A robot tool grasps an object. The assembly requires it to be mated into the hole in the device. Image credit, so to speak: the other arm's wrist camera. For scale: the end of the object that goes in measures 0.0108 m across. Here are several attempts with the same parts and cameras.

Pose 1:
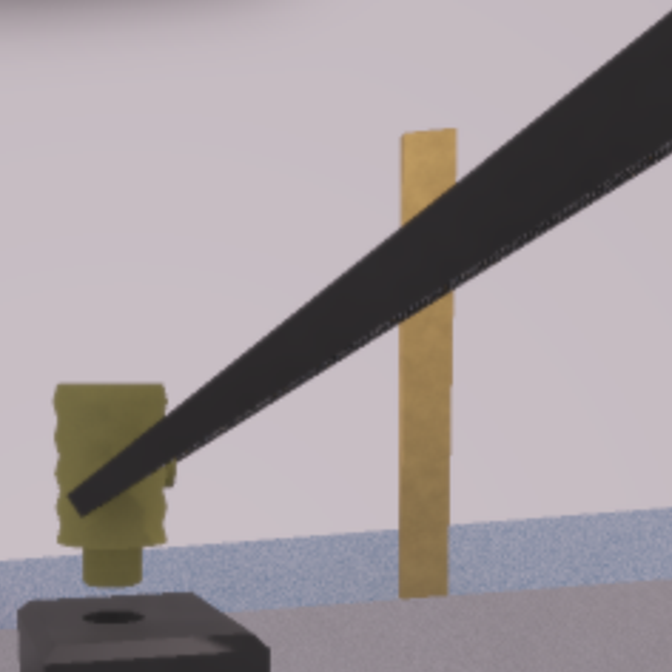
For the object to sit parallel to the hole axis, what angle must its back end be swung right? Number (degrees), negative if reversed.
0
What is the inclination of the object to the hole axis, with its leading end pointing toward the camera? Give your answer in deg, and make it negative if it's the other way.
0
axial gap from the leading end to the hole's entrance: 6 mm

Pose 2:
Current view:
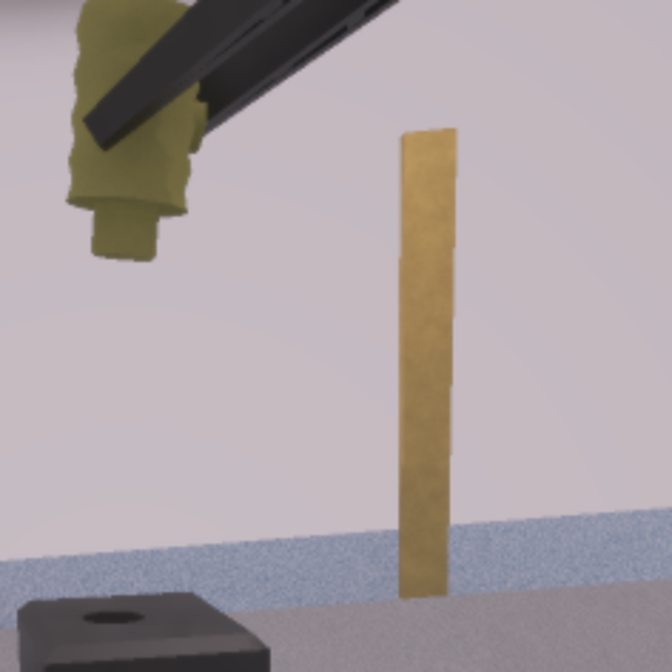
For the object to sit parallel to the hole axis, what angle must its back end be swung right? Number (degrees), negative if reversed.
-6
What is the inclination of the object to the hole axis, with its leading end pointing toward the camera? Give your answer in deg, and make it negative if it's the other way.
-2
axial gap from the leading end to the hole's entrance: 61 mm

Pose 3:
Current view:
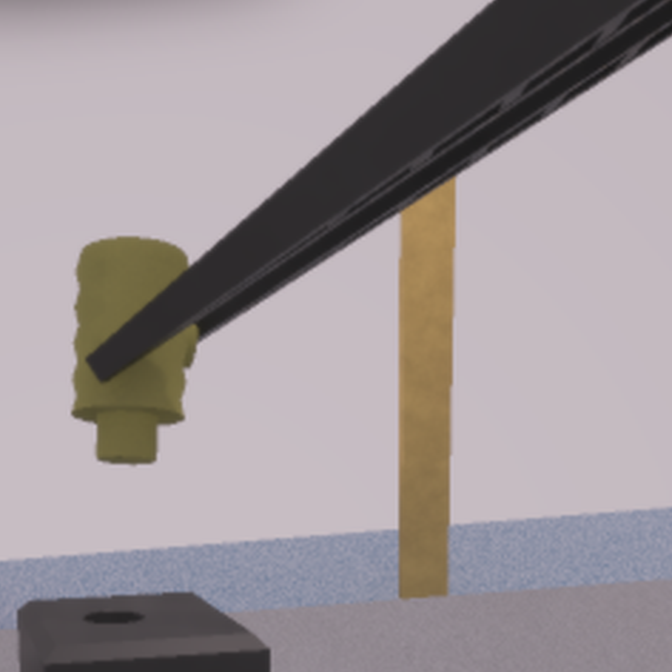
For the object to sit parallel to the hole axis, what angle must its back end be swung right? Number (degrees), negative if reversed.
-3
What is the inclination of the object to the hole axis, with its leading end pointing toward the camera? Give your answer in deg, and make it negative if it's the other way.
11
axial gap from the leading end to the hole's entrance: 28 mm

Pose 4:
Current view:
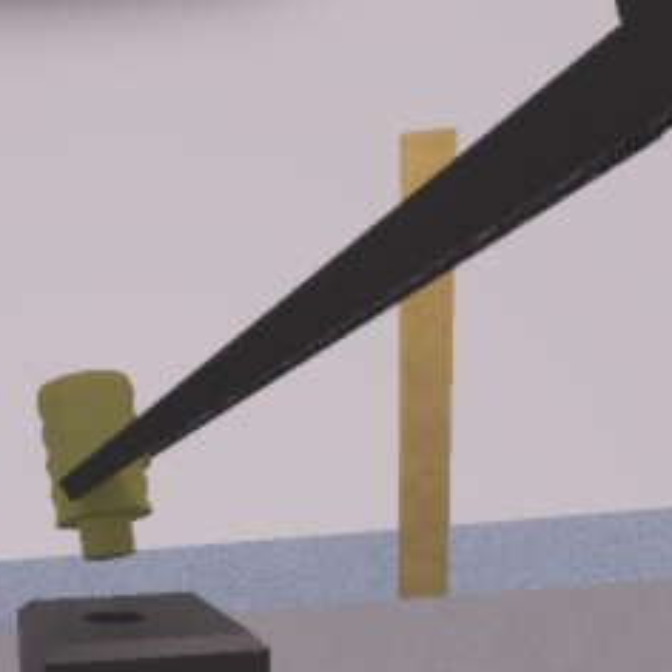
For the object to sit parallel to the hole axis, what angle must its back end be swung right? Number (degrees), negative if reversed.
8
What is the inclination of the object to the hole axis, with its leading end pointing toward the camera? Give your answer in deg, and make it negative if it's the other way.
16
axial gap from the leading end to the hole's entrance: 8 mm

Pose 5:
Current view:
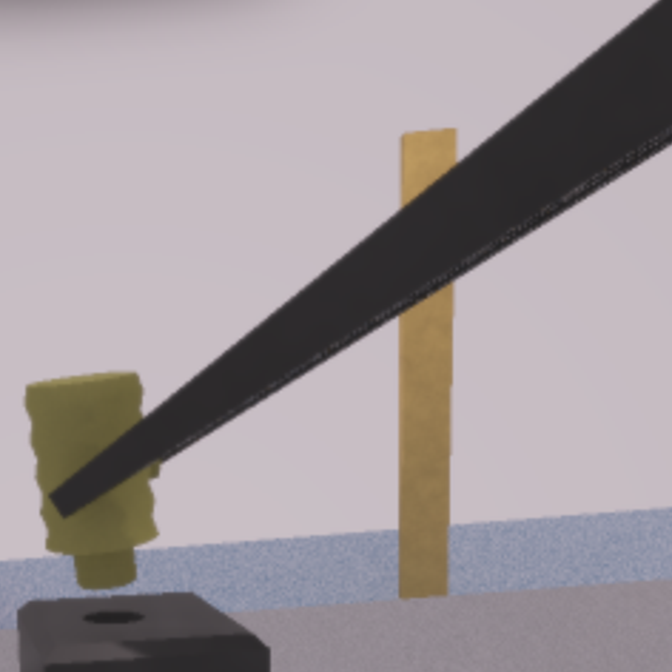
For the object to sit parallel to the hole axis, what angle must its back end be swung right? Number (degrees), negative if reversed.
6
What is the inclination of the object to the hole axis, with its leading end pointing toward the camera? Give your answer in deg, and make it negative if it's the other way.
-5
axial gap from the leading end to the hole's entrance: 7 mm

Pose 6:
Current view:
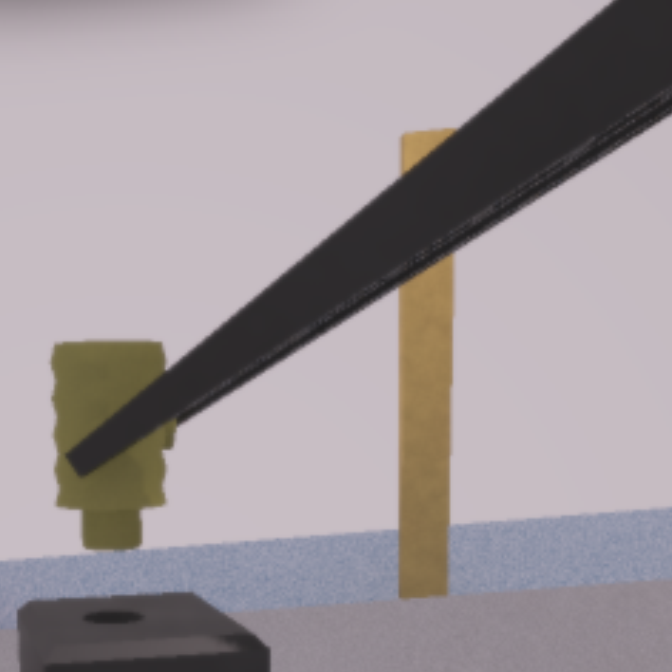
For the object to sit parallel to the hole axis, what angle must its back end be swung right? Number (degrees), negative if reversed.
0
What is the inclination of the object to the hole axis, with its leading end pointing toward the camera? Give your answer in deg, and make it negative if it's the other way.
0
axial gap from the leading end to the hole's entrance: 13 mm

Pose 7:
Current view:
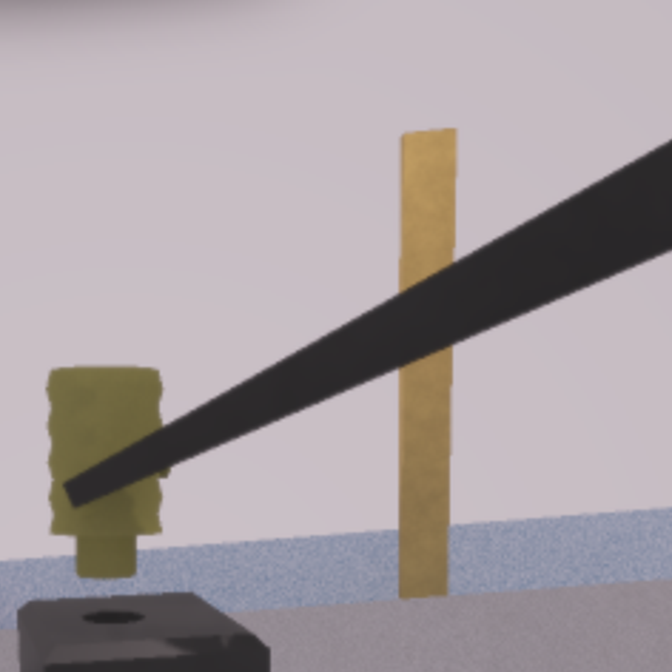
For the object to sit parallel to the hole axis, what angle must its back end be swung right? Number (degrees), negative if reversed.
-1
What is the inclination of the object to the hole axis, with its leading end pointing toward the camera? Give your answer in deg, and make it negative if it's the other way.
3
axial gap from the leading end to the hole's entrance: 8 mm

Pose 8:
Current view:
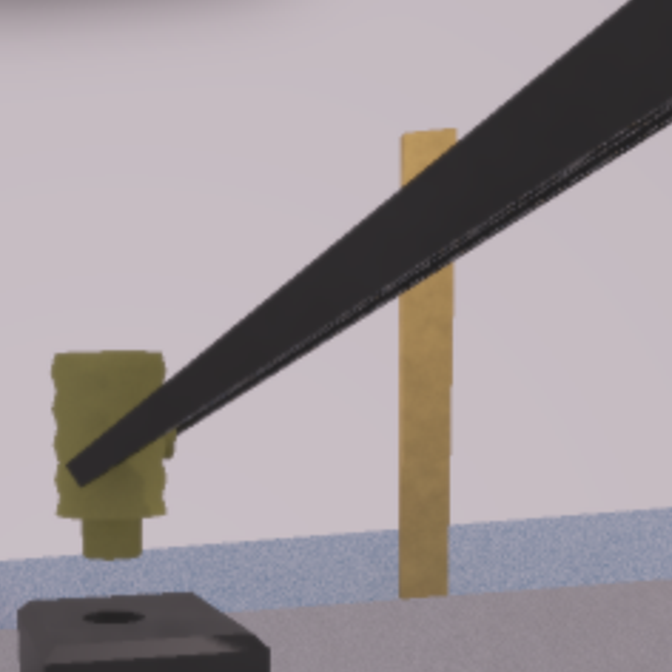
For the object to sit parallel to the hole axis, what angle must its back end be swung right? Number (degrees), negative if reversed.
0
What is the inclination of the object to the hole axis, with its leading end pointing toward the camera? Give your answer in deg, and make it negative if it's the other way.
0
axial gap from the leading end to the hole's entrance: 11 mm
